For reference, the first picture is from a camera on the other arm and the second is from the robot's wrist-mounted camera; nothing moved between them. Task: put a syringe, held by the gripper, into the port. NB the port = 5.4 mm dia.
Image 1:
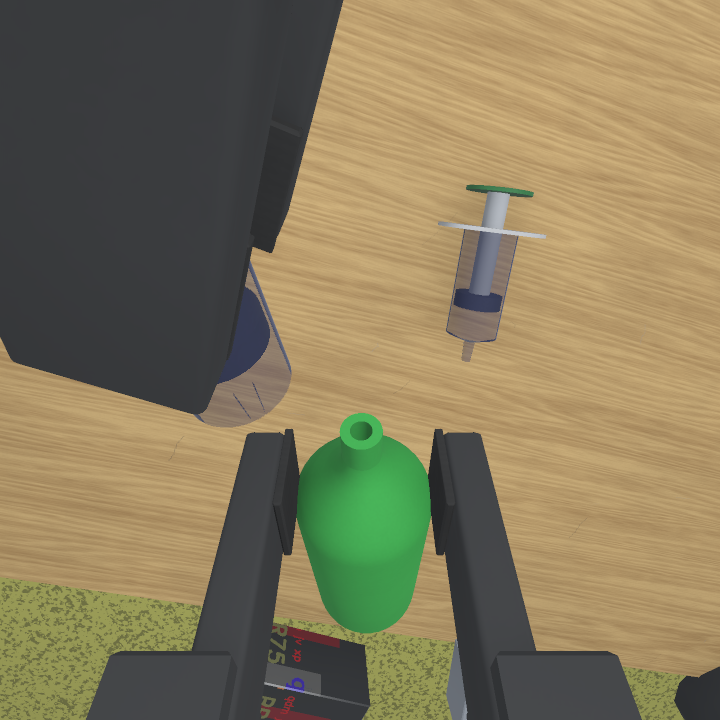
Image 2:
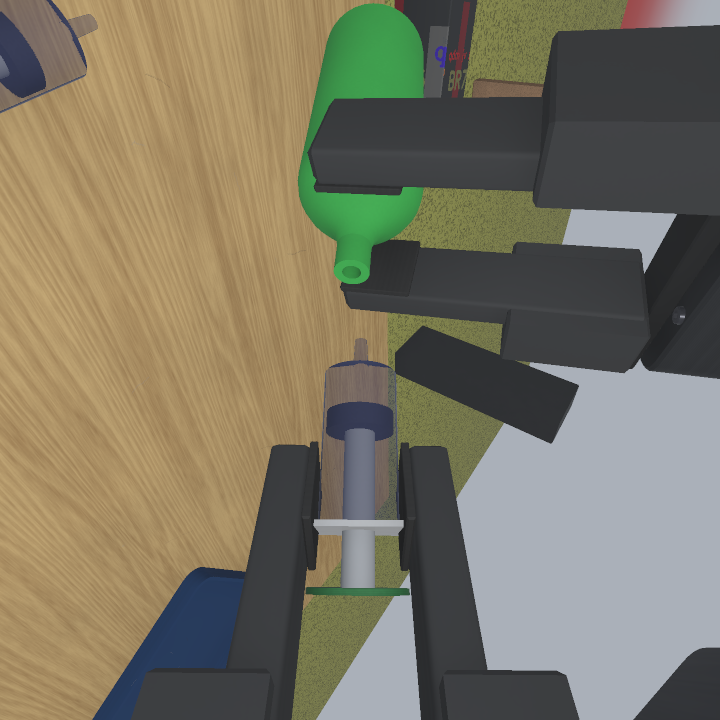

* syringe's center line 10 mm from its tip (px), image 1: [242, 387]
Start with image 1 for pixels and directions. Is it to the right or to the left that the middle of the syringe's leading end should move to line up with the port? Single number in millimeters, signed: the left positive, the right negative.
-23.0
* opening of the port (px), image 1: [361, 430]
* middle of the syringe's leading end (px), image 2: [361, 340]
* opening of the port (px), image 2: [351, 272]
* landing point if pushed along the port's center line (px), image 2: [362, 320]
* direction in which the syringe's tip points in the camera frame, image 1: [0.11, 0.62, 0.77]
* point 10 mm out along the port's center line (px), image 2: [348, 299]
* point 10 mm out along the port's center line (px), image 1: [360, 406]
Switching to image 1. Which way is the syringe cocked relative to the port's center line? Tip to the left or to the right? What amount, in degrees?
right, 6.1 degrees
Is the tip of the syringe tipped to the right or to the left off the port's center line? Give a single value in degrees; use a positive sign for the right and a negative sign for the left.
+6.1
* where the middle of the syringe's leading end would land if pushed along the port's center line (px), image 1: [262, 431]
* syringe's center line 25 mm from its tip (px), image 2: [360, 415]
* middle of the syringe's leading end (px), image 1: [256, 412]
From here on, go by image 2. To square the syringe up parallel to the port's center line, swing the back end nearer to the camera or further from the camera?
nearer
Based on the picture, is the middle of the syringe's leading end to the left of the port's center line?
no
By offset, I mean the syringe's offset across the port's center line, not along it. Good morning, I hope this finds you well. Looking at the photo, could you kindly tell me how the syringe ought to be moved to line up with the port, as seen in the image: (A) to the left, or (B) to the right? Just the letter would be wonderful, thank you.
A
